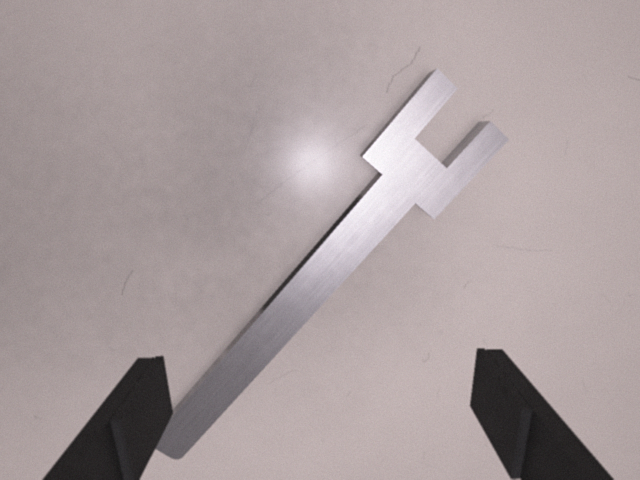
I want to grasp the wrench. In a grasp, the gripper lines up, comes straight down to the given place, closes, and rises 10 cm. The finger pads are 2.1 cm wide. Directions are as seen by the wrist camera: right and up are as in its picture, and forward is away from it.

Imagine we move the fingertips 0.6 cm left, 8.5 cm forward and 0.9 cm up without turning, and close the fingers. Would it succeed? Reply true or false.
false
